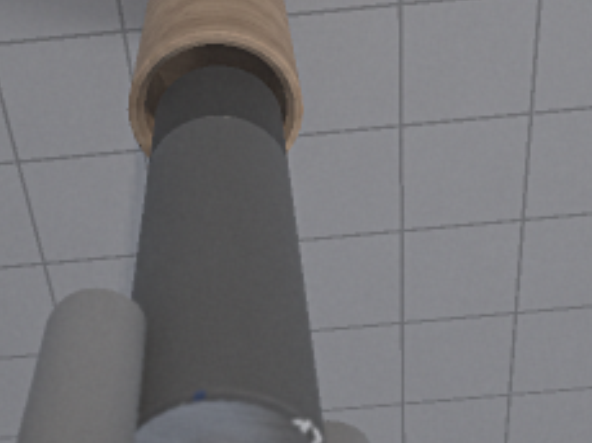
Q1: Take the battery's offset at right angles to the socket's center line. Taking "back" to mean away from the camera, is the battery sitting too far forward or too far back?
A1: too far back
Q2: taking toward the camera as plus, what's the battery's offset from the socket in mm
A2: -1.0 mm
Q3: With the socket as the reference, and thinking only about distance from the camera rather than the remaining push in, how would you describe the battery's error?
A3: Further from the camera than the target
